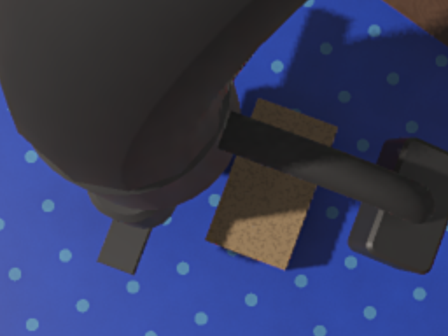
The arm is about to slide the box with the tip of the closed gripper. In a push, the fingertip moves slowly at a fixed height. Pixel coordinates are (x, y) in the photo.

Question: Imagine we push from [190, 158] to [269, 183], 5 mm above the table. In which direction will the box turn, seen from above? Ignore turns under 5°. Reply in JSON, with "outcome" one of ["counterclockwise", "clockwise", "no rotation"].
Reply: {"outcome": "no rotation"}
